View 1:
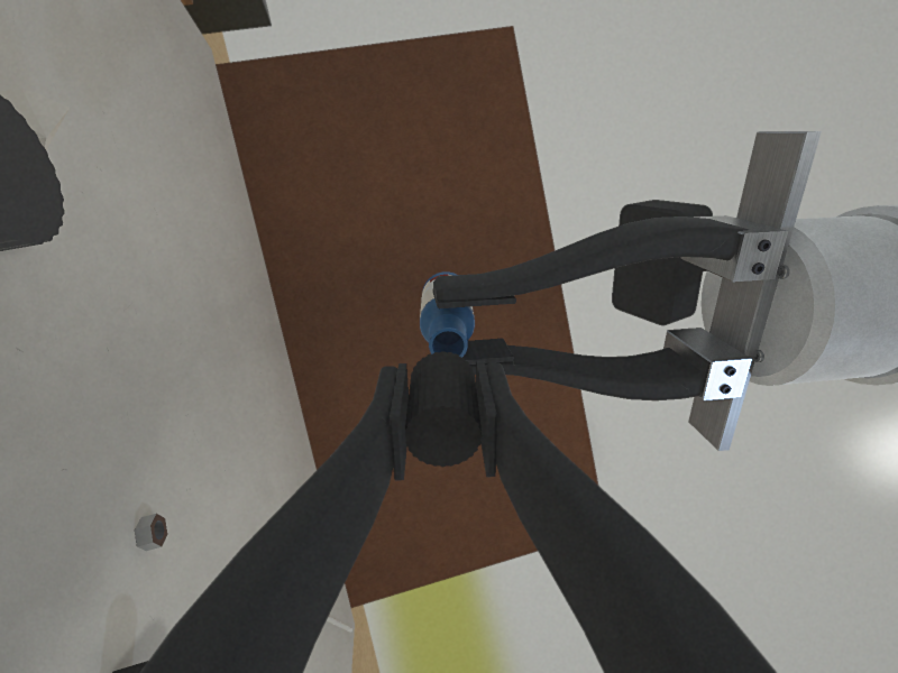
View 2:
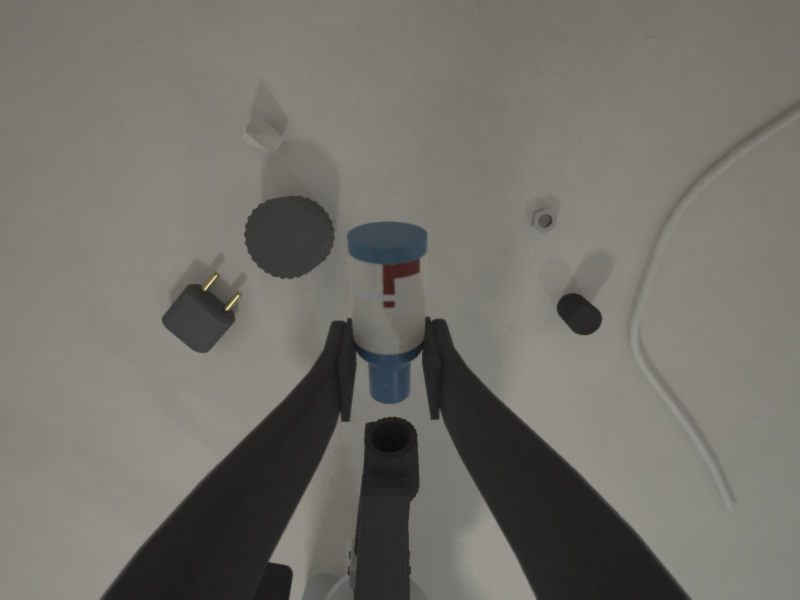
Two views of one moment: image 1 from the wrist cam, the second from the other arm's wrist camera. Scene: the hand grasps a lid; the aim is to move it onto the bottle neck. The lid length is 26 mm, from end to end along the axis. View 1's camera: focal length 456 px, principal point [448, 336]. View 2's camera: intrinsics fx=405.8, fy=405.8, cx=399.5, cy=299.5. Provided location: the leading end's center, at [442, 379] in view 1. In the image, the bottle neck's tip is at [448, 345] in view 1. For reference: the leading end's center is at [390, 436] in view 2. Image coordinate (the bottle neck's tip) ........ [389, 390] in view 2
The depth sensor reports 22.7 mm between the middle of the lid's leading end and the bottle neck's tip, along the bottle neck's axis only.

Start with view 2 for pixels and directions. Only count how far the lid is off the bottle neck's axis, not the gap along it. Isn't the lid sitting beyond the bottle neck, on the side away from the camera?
Yes

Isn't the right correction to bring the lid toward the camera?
Yes

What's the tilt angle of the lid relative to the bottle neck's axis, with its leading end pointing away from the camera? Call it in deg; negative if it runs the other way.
-1

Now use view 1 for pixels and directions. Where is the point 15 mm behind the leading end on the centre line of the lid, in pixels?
[443, 410]

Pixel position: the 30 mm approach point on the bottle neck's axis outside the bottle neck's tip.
[450, 392]

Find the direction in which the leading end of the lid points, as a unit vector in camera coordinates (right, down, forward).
[-0.01, -0.46, 0.89]

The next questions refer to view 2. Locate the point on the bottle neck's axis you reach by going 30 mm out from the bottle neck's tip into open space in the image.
[390, 455]

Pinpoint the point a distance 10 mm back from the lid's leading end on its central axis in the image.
[392, 455]

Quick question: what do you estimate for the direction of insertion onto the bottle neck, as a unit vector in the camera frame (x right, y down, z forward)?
[0.00, -0.88, -0.48]

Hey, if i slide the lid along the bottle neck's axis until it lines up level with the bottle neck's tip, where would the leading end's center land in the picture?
[389, 386]

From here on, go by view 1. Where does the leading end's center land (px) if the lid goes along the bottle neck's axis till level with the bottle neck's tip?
[442, 345]

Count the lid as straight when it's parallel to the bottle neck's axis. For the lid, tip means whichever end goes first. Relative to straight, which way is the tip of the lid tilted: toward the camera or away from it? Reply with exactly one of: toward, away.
toward

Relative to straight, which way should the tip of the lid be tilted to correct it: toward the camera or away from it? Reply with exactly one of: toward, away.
away
